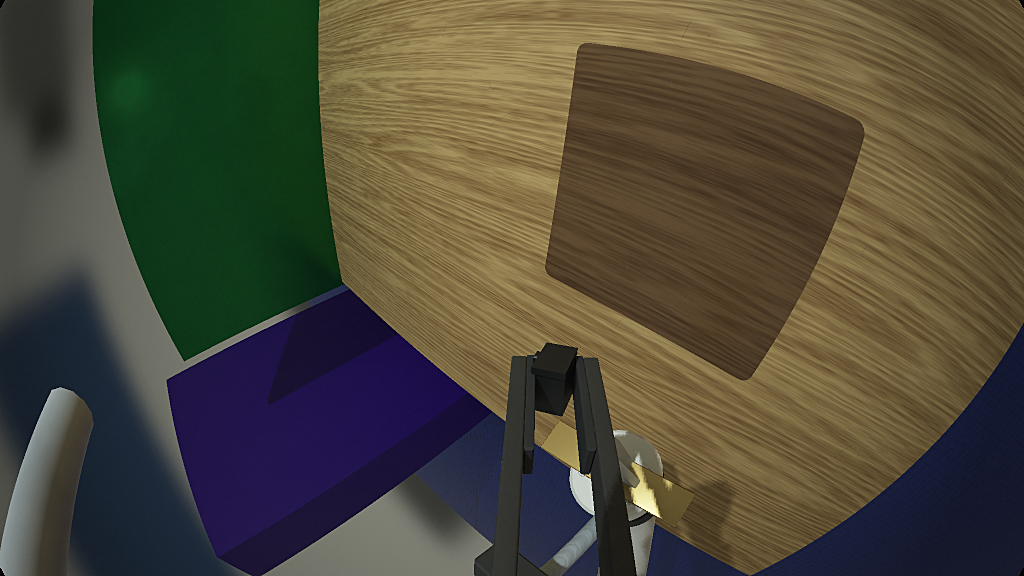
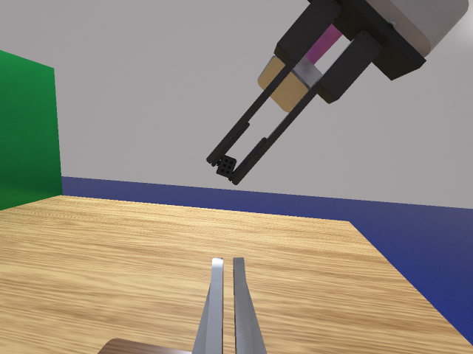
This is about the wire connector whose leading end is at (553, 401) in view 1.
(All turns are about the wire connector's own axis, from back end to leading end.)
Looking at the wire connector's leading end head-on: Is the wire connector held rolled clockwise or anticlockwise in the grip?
anticlockwise
